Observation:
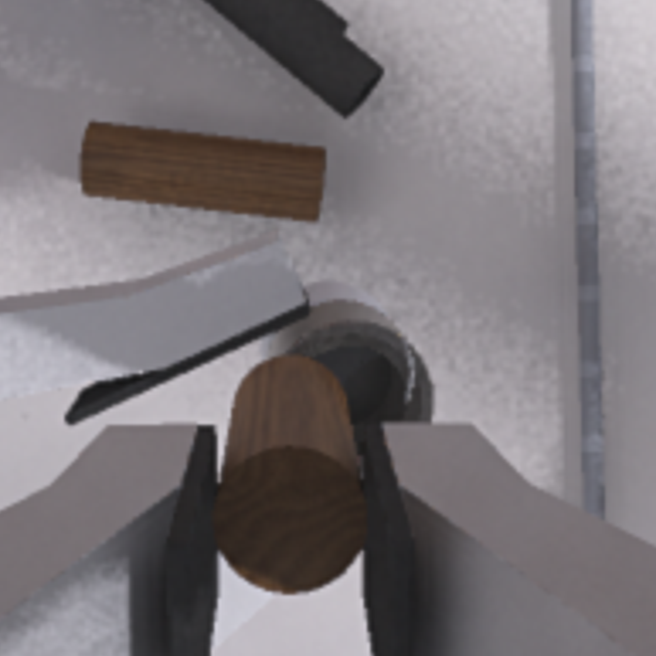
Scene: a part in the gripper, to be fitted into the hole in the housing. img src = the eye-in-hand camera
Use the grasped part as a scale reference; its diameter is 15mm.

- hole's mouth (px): (351, 403)
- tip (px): (289, 411)
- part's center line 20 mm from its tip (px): (290, 449)
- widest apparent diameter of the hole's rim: 115 px
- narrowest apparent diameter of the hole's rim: 111 px
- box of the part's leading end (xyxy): [232, 354, 346, 466]
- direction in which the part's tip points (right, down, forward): [-0.02, -0.25, 0.97]
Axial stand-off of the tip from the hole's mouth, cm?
Can't tell exactly when looking along the axis: probably 0.00 to 1.10 cm. A look from the side would help.
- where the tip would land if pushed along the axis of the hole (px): (289, 407)
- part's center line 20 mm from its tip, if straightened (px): (297, 447)
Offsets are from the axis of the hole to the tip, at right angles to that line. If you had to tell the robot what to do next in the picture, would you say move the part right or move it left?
I'd say move it right.
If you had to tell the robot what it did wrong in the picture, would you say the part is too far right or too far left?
I'd say it's too far left.
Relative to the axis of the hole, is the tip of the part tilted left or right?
right
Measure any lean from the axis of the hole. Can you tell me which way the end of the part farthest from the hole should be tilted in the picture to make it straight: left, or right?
Right
